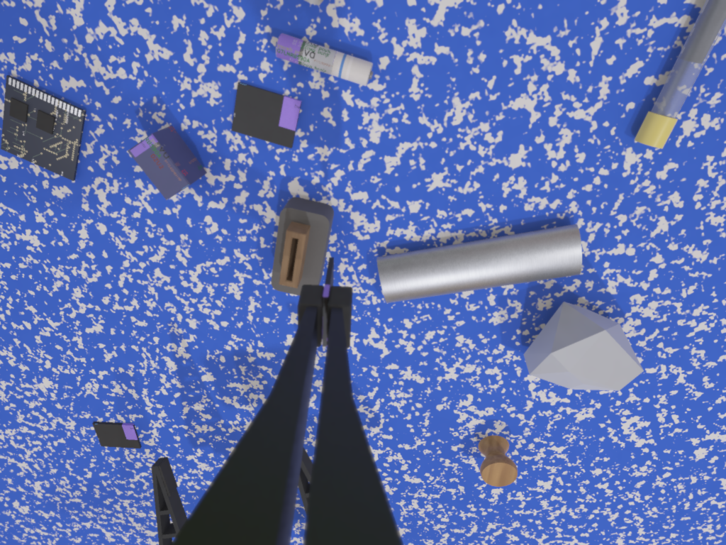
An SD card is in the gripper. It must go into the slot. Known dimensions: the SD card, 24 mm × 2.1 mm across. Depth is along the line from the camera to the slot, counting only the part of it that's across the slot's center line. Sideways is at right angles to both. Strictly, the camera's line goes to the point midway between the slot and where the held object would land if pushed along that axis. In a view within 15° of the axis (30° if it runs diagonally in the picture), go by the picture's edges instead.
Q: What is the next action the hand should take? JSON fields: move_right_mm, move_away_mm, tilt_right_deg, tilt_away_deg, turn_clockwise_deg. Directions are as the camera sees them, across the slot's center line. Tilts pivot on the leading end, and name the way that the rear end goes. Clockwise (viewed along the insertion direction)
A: {"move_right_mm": -21.0, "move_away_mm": 14.9, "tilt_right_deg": -4, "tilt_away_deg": 0, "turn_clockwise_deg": 9}

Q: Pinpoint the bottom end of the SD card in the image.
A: (331, 280)

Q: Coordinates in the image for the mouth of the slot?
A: (291, 260)

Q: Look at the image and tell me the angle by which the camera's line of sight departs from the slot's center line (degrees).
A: 29°

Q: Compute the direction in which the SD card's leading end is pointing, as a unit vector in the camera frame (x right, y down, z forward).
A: [0.01, -0.49, 0.87]

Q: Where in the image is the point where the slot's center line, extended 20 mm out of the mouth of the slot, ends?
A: (282, 278)

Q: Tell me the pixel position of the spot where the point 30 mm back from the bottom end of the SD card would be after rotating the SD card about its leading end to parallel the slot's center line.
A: (319, 317)

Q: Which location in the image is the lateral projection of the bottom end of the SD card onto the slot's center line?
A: (277, 289)

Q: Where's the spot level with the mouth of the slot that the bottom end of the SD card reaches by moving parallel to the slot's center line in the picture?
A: (339, 252)

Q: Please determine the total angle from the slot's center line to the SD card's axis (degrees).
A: 4°
